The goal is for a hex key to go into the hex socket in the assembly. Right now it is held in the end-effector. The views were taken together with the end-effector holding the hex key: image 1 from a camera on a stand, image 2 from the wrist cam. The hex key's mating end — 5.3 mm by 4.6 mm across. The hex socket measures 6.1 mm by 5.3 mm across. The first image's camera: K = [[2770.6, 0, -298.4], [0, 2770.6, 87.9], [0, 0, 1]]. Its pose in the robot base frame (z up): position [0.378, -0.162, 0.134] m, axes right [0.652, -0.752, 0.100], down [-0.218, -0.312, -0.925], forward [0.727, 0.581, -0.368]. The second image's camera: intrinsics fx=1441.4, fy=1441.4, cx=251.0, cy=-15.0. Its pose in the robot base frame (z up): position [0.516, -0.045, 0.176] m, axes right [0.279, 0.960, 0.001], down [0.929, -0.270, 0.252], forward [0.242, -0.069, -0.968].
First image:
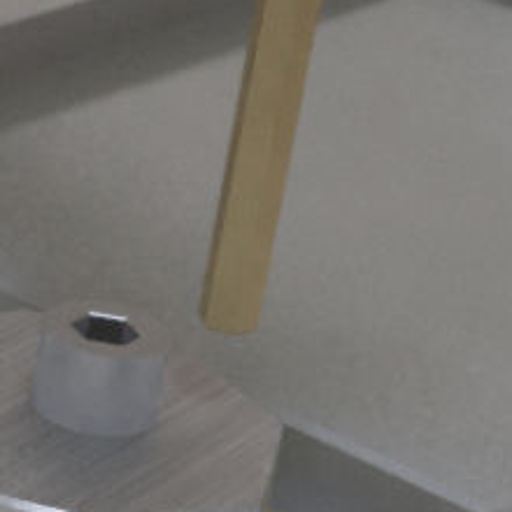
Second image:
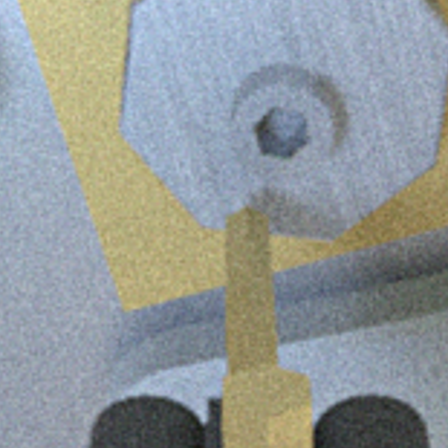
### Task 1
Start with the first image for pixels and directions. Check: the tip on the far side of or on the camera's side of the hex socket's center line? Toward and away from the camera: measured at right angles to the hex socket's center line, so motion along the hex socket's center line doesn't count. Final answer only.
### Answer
Far side
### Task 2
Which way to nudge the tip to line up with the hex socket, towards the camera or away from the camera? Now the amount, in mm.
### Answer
Towards, 5.0 mm
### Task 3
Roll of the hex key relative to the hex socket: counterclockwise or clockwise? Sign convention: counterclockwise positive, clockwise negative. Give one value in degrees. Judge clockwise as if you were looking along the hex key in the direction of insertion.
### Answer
-16
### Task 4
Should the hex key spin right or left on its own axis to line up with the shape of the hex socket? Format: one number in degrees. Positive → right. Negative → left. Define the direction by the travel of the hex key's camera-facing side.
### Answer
+16
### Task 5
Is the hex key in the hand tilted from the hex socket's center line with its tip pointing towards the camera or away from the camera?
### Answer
Towards
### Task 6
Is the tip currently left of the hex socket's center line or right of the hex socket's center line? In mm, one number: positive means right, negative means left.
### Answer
+10.0
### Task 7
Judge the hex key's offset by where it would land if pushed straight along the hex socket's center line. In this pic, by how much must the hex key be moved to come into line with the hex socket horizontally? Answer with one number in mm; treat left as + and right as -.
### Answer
+10.0 mm
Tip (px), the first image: (226, 324)
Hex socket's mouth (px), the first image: (106, 328)
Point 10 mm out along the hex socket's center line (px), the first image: (124, 222)
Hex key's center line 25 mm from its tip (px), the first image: (278, 53)
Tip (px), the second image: (247, 226)
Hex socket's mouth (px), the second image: (281, 134)
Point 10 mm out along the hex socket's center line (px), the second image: (284, 169)
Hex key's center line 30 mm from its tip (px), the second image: (252, 373)
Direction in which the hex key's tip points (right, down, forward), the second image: [-0.02, -0.27, 0.96]
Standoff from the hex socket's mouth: 0.2 mm
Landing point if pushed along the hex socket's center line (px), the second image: (247, 225)
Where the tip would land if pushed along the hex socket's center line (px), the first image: (226, 326)
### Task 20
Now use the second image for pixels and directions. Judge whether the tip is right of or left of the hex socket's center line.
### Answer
Left
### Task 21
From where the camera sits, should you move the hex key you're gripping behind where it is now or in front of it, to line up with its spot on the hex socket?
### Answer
In front
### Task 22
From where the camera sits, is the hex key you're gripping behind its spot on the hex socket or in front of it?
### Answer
Behind
